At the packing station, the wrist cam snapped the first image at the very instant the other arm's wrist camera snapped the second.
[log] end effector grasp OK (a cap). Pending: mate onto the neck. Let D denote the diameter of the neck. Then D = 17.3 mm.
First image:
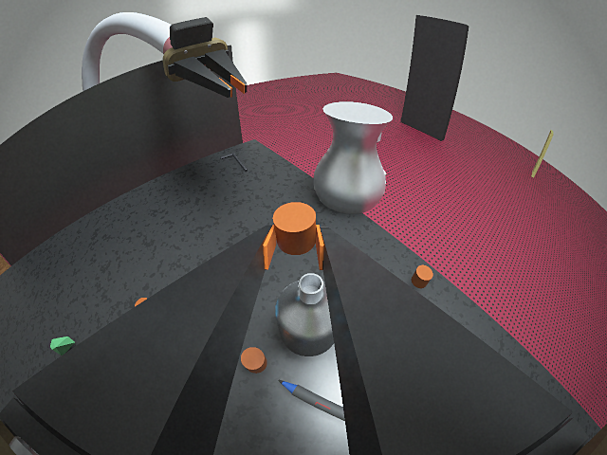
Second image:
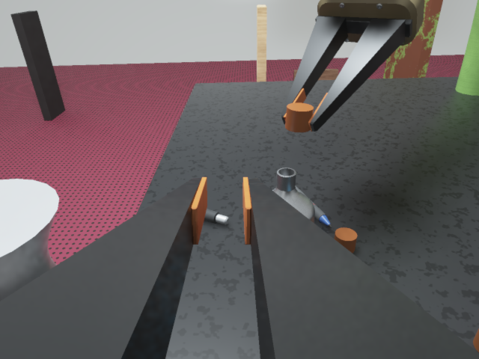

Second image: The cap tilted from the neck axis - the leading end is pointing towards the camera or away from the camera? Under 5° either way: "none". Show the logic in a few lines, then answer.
If it were straight, the cap would be seen about 68° from end-on
It's seen about 68° from end-on
Its back end leans 68 - 68 = 0°
So: none
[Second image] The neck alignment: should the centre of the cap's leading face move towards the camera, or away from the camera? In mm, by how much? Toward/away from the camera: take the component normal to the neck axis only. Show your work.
The second image: leading end at (297, 127), neck at (286, 172)
The first image: leading end at (296, 240), neck at (311, 283)
Let g be the gap along the axis, d the offset away from the second image's camera, and s the offset to the right in the second image
s ≈ 7.7 mm
In the second image it looks 36.5 mm out along the axis: 0.88 g + 0.48 d - 0.01 s = 36.5
In the first image it looks 22.8 mm out along the axis: 0.53 g - 0.71 d - 0.47 s = 22.8
Solving: g = 44.0 mm, d = -4.4 mm
So: 4.4 mm away
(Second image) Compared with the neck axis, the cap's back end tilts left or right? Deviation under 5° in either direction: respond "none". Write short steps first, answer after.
Leading end at (297, 127)
10 mm back along its center line: (299, 116)
If it were straight, that would be at (298, 116)
The difference has a component of 0.5 px right
At about 1.26 px/mm, that's 0.5 / 1.26 = 0.4 mm
Its back end leans asin(0.4 / 10) = 2° that way, so its leading end points left
So: none
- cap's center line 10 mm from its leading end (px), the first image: (295, 227)
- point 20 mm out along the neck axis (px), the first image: (311, 266)
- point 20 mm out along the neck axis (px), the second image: (287, 151)
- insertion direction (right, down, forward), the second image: [0.03, 0.86, 0.50]
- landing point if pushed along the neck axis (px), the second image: (295, 174)
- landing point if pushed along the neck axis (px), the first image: (298, 283)
